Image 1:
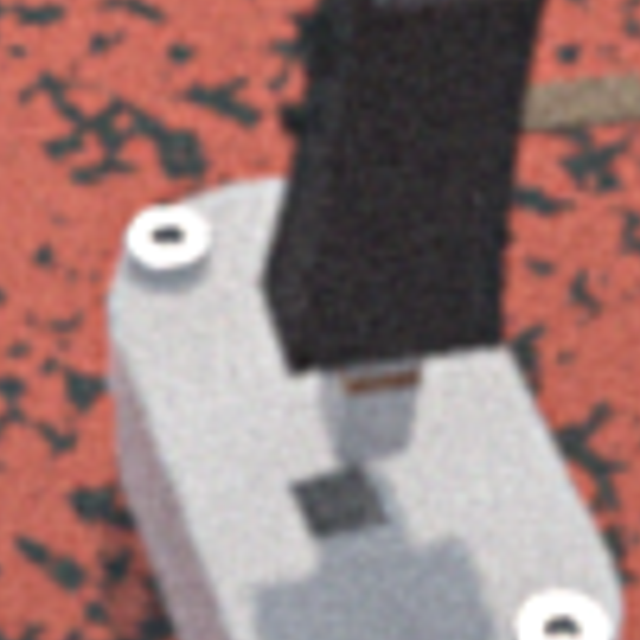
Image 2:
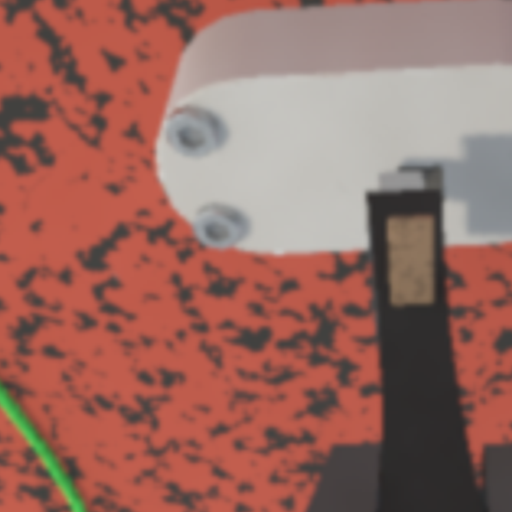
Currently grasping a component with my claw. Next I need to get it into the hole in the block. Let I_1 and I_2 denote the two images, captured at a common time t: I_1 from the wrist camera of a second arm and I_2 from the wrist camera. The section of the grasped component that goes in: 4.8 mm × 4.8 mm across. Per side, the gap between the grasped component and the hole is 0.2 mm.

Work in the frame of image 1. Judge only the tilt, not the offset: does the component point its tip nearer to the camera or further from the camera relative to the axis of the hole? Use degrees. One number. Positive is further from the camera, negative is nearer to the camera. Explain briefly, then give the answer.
Tip at [359, 444]
30 mm back along its center line: [413, 103]
If it were straight, that would be at [364, 86]
The difference has a component of 13.9 px nearer to the camera
At about 11.82 px/mm, that's 13.9 / 11.82 = 1.2 mm
Its back end leans asin(1.2 / 30) = 2° that way, so its tip points further from the camera
So: 2

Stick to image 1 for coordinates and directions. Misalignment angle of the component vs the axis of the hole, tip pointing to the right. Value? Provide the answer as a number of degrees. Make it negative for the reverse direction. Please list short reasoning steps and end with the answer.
Tip at [359, 444]
30 mm back along its center line: [413, 103]
If it were straight, that would be at [364, 86]
The difference has a component of 49.5 px to the right
At about 17.68 px/mm, that's 49.5 / 17.68 = 2.8 mm
Its back end leans asin(2.8 / 30) = 5° that way, so its tip points to the left
So: -5

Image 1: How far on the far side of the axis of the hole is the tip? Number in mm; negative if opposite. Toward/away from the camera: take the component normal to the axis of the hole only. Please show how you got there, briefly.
Image 1: tip at [359, 444], hole at [337, 501]
Image 2: tip at [400, 182], hole at [421, 185]
Let g be the gap along the axis, d the offset away from image 1's camera, and s the offset to the right in image 1
s ≈ 1.3 mm
In image 1 it looks 3.5 mm out along the axis: 0.66 g + 0.75 d = 3.5
In image 2 it looks -2.4 mm across the axis (right is positive): -0.97 d + 0.25 s = -2.4
Solving: g = 2.1 mm, d = 2.8 mm
So: 2.8
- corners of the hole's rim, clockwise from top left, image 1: [286, 481], [363, 463], [390, 521], [311, 541]
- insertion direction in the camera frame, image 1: [0.00, 0.75, 0.66]
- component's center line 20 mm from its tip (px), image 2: [409, 293]
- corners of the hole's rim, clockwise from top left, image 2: [397, 167], [442, 165], [444, 201], [400, 204]
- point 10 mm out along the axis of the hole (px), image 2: [420, 241]
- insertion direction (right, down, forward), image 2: [0.00, -0.76, 0.66]
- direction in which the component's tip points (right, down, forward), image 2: [-0.07, -0.70, 0.71]
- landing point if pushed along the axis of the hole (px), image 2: [400, 170]
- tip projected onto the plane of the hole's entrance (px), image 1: [359, 468]

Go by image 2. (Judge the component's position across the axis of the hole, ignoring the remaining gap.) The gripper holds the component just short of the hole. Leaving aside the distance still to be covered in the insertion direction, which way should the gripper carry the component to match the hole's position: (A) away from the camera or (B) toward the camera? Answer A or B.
A

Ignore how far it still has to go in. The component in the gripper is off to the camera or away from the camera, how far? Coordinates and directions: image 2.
To the camera, 1.9 mm.

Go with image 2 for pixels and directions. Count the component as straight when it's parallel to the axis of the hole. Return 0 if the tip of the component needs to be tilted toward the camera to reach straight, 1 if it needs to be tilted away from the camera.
0

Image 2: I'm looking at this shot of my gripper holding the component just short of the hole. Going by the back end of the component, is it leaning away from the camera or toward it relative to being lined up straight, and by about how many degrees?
Toward the camera, 5°
